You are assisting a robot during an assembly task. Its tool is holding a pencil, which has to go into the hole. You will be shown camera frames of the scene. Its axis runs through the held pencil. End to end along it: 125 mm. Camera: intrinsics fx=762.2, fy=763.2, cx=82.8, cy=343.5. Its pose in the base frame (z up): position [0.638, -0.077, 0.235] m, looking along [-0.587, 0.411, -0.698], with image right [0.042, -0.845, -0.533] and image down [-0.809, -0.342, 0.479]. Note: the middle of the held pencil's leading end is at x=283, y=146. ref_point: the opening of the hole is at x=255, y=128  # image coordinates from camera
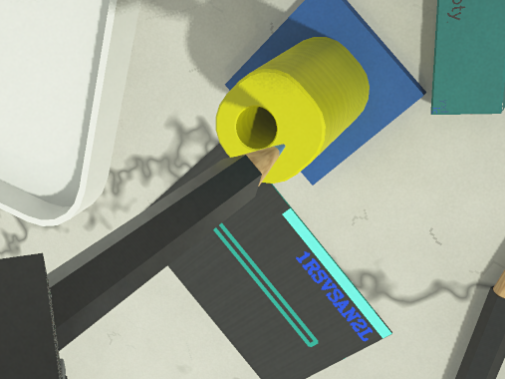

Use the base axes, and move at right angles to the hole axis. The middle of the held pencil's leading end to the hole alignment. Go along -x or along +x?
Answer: -x

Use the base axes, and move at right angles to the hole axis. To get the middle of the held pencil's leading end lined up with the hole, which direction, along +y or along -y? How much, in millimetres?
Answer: +y, 12.2 mm

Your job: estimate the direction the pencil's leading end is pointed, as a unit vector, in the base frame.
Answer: [-0.02, -0.03, -1.00]

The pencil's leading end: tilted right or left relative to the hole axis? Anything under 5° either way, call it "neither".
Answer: neither

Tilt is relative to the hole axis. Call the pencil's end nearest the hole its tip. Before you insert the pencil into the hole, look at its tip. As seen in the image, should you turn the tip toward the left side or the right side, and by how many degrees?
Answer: The left side, 1.8 degrees

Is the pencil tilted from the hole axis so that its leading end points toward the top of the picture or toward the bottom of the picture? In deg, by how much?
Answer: down, 1.2°

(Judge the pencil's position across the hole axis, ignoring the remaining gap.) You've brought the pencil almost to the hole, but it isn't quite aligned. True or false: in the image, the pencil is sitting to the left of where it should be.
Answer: False

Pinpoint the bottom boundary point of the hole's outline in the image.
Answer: x=252, y=149

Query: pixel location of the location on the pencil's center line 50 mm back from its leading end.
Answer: x=186, y=215

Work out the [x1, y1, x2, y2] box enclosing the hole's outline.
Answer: [235, 106, 276, 149]

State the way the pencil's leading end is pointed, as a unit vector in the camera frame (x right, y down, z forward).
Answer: [0.56, -0.45, 0.70]

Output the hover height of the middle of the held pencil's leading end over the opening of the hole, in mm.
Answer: 14.0 mm

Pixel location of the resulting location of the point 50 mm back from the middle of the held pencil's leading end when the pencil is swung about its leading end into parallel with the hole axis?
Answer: x=193, y=222

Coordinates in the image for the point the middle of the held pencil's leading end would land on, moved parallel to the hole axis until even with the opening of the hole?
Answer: x=302, y=129
